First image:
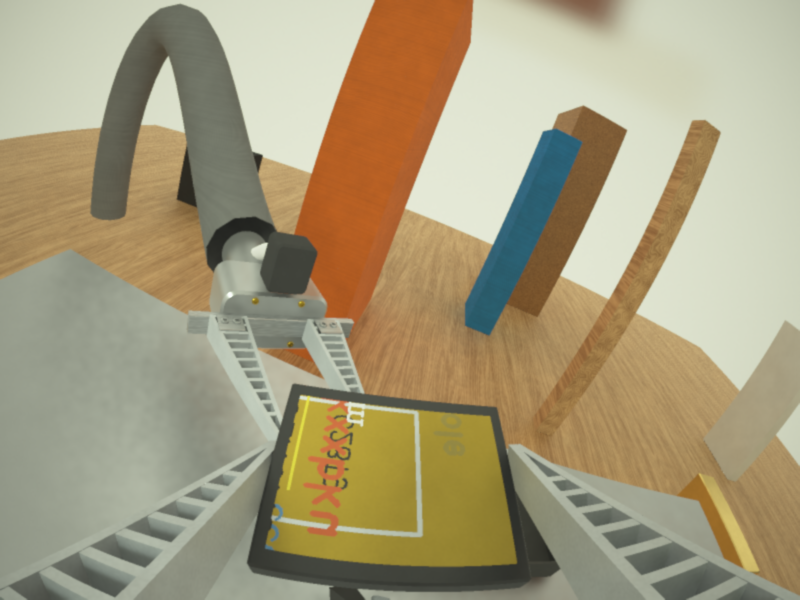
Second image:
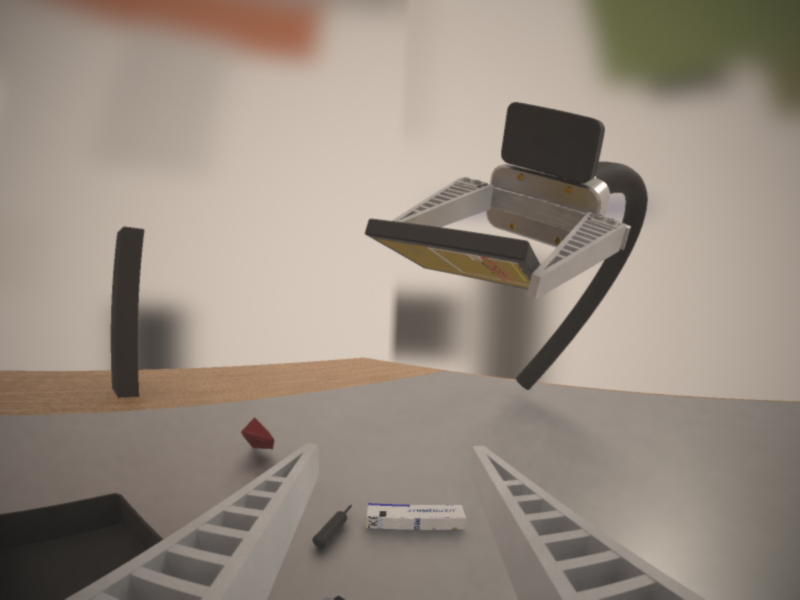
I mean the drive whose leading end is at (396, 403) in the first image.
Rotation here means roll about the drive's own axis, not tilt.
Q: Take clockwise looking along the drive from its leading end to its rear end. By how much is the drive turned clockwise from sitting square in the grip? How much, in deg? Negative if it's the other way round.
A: -8
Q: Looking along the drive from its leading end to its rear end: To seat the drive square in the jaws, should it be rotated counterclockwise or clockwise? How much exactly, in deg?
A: Clockwise, 8°
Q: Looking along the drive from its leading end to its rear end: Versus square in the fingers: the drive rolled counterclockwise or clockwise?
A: Counterclockwise
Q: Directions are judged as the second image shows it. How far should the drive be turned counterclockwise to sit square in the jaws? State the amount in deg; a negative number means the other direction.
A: -8
